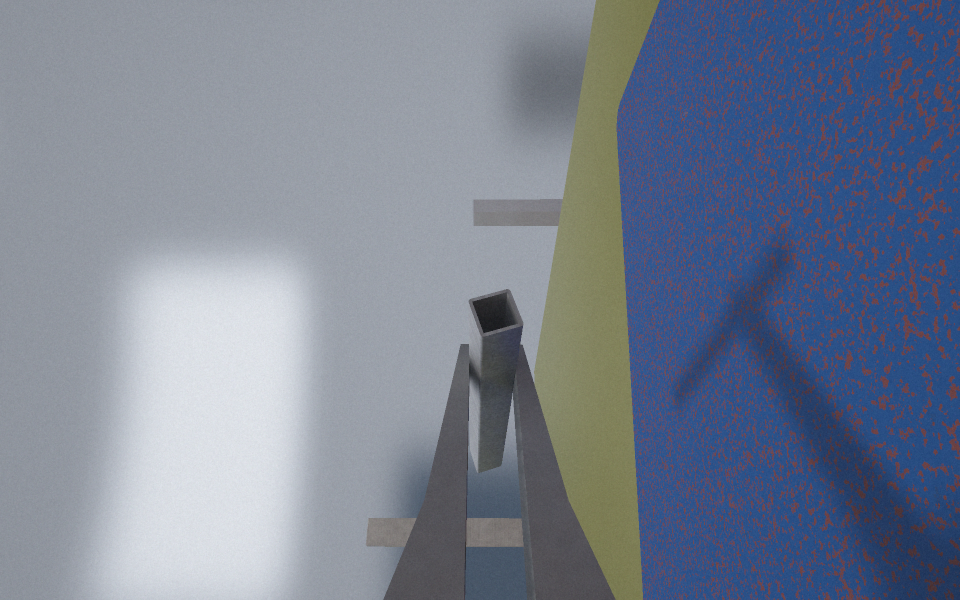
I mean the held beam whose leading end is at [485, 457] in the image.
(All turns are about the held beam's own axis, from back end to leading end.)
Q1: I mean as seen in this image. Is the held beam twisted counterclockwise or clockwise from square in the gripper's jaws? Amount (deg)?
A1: 18° counterclockwise
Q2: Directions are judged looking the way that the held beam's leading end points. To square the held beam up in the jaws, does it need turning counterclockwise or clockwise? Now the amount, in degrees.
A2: 18° clockwise
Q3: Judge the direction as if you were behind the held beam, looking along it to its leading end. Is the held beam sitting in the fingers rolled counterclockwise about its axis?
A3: Yes
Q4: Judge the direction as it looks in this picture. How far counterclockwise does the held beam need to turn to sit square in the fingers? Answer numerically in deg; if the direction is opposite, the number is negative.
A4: -18
